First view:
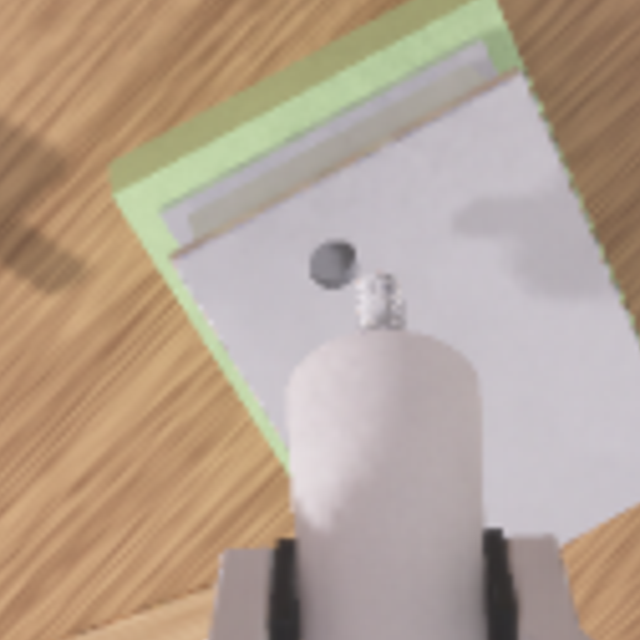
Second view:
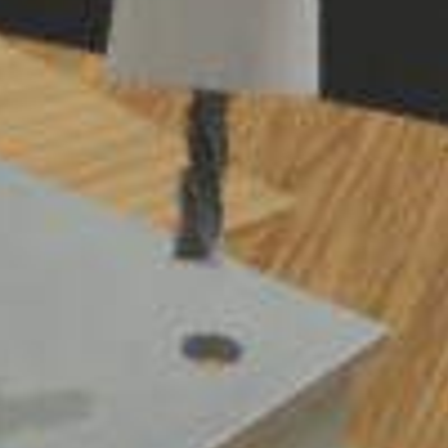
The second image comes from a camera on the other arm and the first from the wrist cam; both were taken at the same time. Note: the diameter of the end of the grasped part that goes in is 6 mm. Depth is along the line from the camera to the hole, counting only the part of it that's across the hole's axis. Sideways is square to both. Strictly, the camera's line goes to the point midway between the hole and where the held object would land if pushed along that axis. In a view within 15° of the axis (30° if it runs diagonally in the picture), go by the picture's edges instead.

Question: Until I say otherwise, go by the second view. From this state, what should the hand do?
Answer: Swing the grasped part's tail end 23 degrees closer to the camera, pivoting on its tip. Move the grasped part 2 mm right and 3 mm farther from the camera. Then guide it straight in.
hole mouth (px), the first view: (334, 264)
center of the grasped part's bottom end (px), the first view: (379, 287)
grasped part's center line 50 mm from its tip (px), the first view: (393, 617)
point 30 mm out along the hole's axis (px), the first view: (382, 358)
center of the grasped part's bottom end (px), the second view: (197, 263)
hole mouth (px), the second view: (210, 349)
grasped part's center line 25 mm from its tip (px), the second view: (214, 35)
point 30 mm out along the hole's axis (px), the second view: (233, 108)
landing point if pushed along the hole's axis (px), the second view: (188, 361)
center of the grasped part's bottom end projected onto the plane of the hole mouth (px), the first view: (359, 253)
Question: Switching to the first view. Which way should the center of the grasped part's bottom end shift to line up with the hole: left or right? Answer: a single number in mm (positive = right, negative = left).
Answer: -4
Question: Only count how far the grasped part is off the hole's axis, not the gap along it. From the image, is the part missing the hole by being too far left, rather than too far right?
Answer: No
